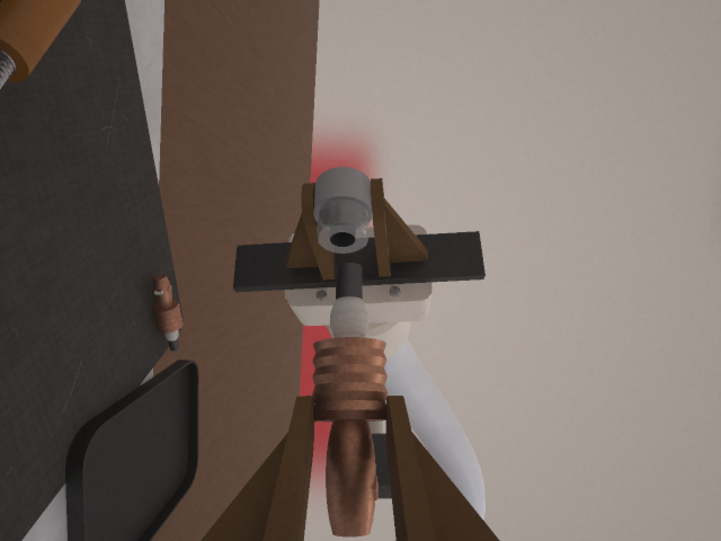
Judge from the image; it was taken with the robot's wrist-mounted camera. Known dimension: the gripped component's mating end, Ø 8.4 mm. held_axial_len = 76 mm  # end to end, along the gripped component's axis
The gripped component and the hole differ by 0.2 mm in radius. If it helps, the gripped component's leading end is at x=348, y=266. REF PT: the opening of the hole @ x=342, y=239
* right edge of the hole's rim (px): x=355, y=239
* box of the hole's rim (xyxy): [329, 232, 355, 247]
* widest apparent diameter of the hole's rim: 26 px
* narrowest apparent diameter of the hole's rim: 15 px
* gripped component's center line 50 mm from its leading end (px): x=350, y=430
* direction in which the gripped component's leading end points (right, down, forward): [-0.02, -0.94, 0.34]
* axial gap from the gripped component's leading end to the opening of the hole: 13.0 mm
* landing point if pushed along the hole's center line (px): x=349, y=234
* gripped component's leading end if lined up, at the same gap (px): x=342, y=272
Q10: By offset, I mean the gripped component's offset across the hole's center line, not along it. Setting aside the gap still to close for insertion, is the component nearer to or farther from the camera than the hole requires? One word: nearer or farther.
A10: nearer
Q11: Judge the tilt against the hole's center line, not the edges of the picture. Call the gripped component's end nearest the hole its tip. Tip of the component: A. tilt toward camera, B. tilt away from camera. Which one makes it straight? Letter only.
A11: B
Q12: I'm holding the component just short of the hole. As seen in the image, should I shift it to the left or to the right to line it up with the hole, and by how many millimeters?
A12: To the left, 2.1 mm
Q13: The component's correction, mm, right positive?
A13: -2.1 mm
